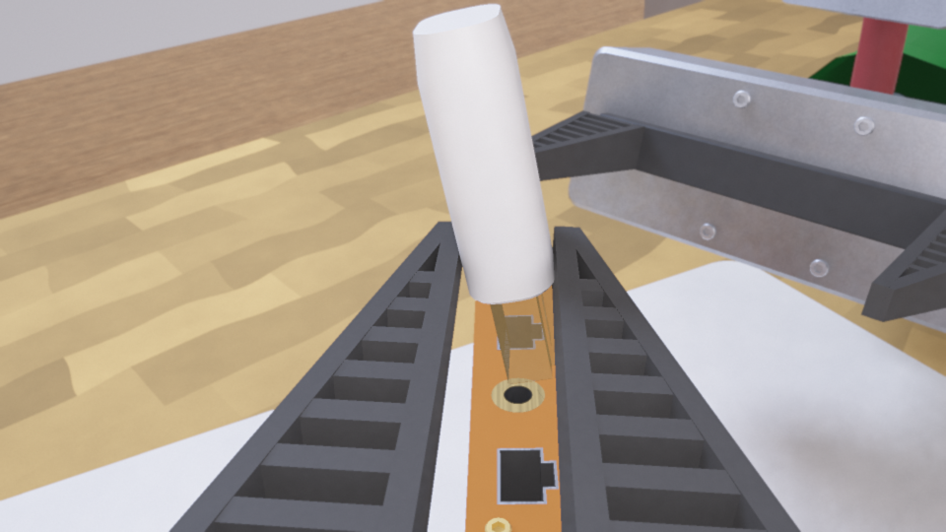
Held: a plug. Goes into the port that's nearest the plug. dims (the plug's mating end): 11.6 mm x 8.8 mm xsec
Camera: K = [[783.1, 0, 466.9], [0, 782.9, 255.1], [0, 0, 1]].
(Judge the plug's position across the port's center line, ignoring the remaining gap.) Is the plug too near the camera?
Yes

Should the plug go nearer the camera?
No

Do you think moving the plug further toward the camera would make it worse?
Yes

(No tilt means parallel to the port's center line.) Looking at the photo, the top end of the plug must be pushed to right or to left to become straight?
right

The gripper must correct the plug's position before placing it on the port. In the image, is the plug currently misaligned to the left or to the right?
To the right

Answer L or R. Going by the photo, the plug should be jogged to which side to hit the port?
L

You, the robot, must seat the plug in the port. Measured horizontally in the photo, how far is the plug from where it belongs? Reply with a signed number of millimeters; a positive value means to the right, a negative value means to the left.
+1.9 mm

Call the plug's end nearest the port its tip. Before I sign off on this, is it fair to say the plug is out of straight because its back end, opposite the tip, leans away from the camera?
Yes

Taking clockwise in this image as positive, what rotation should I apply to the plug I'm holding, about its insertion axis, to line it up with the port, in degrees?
-2°

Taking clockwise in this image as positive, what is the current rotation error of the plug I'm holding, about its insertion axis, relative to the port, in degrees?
+2°

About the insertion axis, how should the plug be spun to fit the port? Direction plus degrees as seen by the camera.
CCW 2°
